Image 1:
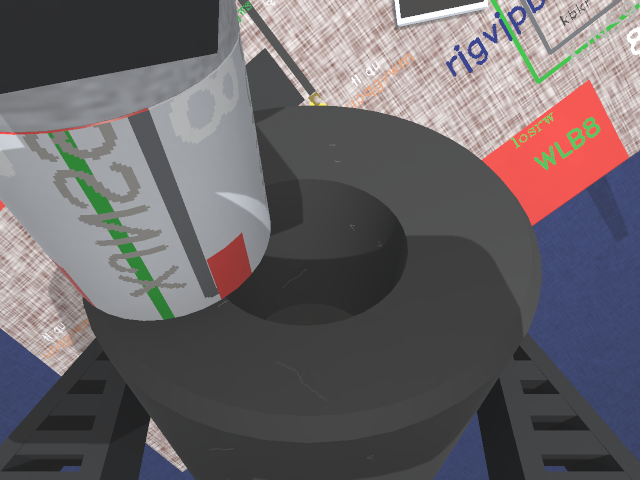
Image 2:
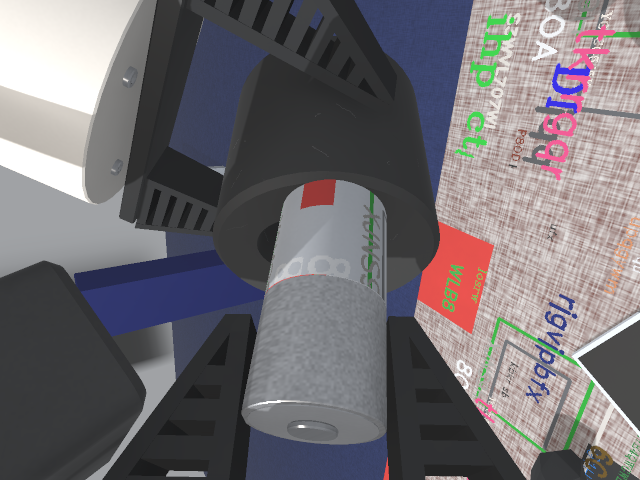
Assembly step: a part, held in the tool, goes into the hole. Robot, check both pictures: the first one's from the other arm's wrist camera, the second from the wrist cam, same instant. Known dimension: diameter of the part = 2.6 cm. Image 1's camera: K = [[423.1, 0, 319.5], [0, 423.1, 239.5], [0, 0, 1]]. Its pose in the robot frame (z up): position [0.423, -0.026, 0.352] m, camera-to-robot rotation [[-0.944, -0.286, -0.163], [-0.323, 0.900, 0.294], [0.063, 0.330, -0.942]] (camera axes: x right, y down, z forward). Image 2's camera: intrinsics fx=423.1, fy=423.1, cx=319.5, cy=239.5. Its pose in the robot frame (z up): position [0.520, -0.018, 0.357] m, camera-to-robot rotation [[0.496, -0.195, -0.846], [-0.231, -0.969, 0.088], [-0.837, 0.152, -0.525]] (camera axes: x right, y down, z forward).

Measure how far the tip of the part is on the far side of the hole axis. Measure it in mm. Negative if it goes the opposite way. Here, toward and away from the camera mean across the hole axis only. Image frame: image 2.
-16
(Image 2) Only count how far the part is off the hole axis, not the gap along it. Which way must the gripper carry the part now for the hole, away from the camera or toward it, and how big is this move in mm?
Away from the camera, 16 mm.
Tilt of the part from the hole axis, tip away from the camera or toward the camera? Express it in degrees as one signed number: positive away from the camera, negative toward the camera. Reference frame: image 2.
3
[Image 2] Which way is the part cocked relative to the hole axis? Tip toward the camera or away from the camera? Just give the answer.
away
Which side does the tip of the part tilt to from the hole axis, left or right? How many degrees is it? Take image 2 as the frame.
right, 4°
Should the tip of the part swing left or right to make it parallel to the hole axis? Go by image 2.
left
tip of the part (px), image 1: (173, 235)
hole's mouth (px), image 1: (307, 240)
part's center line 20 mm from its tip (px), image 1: (115, 103)
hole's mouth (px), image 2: (305, 247)
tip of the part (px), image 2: (333, 216)
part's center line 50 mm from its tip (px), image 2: (312, 427)
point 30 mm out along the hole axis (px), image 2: (300, 350)
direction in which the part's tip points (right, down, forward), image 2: [0.09, -0.78, 0.62]
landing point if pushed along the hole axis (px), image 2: (333, 212)
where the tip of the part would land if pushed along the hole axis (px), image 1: (176, 241)
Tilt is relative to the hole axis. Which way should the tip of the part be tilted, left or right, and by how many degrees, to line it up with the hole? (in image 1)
Left, 2 degrees
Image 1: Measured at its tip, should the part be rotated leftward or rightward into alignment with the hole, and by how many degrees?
Leftward, 2°
